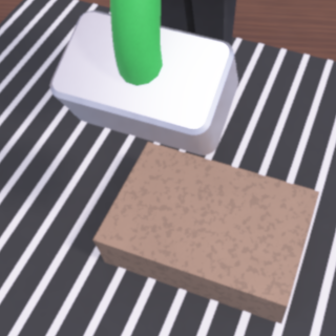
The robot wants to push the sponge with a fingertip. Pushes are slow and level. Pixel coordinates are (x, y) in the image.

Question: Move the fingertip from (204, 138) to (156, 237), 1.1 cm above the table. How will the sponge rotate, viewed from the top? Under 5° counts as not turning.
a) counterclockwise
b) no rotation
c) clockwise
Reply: a
